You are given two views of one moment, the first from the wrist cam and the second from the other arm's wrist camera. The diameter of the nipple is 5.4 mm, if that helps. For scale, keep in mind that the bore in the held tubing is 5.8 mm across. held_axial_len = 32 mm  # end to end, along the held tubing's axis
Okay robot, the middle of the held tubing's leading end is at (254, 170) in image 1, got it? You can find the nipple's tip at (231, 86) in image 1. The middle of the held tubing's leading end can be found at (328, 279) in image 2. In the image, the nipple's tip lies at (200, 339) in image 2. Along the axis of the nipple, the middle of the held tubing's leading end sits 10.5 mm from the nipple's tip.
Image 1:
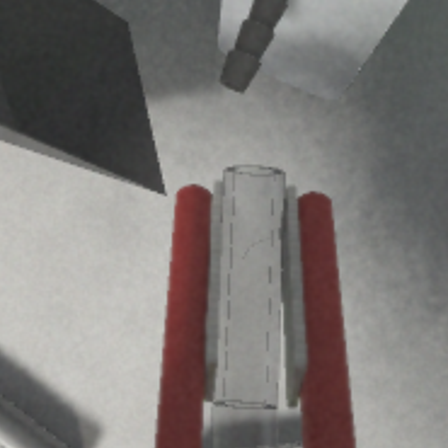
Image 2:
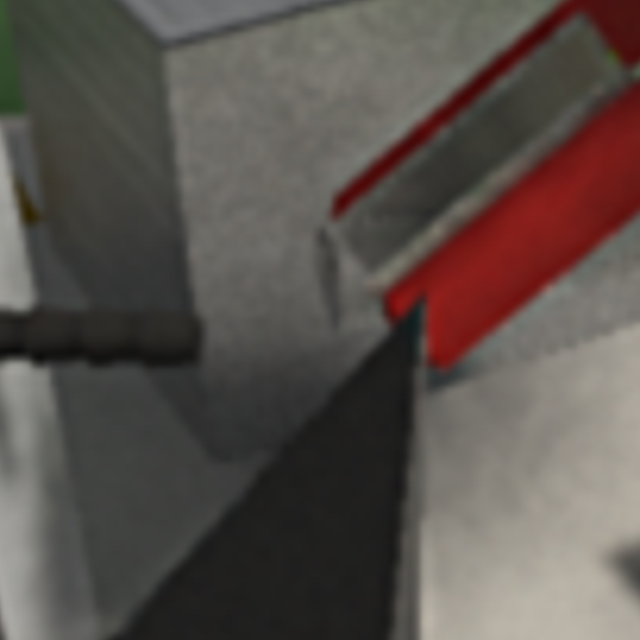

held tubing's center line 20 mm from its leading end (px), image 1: (248, 313)
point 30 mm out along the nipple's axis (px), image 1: (146, 272)
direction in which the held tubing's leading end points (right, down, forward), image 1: [0.07, -0.97, 0.24]
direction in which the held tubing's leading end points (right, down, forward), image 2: [-0.96, 0.22, -0.18]
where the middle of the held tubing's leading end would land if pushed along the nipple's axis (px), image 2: (213, 277)
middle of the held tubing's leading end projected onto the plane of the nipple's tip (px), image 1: (283, 106)

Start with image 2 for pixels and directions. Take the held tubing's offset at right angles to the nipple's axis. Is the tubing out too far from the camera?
Yes

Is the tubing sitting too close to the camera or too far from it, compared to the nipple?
Too far

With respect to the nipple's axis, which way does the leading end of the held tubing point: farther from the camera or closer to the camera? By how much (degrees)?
18.3° closer

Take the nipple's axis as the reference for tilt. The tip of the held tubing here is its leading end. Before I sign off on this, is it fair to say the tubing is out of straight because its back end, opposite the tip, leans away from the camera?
Yes

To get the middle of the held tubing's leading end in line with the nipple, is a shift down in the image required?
yes

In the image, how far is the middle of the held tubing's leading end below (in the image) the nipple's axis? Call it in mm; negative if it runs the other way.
-5.4

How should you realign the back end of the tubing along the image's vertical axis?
Tilt it down

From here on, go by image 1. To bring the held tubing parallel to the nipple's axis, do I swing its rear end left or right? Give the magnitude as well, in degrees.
21.2° left

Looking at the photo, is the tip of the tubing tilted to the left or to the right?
To the left.
